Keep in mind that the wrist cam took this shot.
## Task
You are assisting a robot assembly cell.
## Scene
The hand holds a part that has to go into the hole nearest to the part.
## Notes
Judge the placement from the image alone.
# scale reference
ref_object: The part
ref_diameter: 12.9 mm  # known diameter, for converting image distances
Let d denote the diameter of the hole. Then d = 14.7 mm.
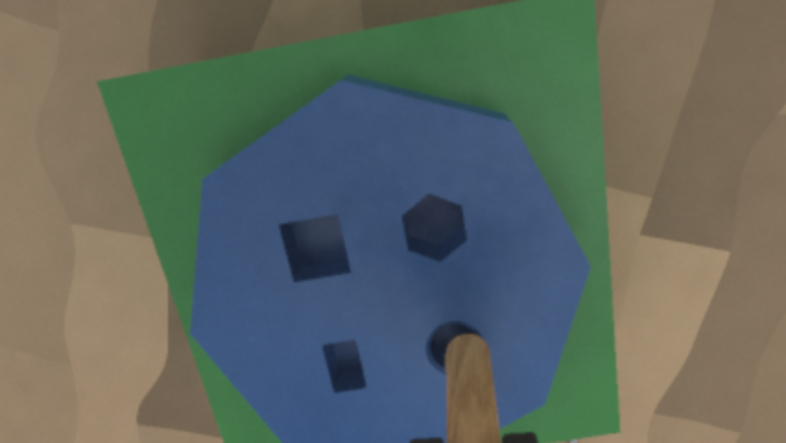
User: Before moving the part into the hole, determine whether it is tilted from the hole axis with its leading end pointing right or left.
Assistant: Right

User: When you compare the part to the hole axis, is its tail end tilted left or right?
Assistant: Left

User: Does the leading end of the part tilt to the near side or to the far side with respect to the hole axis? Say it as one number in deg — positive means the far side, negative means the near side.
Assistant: -1

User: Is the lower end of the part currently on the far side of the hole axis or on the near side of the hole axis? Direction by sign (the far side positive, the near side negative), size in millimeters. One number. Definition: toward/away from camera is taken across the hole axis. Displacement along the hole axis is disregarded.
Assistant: 2.0

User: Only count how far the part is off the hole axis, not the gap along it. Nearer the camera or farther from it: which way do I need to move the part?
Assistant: Nearer the camera.
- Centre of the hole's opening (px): [455, 348]
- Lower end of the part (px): [467, 354]
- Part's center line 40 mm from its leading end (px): [472, 422]
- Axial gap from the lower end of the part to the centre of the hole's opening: 0.4 mm
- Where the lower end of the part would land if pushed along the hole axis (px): [467, 353]
